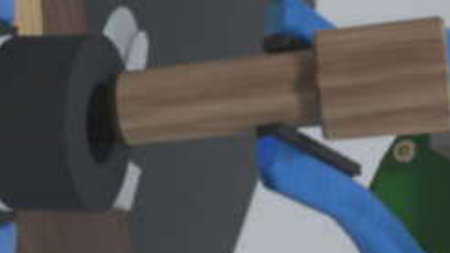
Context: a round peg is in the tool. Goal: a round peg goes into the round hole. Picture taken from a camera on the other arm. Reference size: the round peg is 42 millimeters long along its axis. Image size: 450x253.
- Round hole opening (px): (101, 123)
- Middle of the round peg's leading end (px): (118, 108)
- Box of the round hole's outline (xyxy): [86, 82, 116, 164]
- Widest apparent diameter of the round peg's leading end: 53 px
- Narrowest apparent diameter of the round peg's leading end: 15 px
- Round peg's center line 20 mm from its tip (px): (267, 93)
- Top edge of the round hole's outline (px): (101, 81)
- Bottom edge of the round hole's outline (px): (101, 164)
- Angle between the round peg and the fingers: 67°
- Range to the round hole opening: 12.7 cm
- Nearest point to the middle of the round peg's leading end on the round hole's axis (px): (112, 123)
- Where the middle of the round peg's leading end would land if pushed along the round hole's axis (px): (107, 108)
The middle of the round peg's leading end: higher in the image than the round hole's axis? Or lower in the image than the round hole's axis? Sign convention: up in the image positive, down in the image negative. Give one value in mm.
1.9
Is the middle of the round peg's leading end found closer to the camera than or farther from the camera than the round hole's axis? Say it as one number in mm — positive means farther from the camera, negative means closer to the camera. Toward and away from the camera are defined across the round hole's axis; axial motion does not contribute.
2.1
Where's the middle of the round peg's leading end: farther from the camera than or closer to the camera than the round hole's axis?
Farther
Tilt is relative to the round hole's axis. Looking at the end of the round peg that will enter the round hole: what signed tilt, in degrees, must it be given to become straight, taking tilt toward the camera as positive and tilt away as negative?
-4°
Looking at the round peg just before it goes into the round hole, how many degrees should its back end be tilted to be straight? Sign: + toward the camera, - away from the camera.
+4°
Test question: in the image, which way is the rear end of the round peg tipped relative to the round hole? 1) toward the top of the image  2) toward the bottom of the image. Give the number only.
1
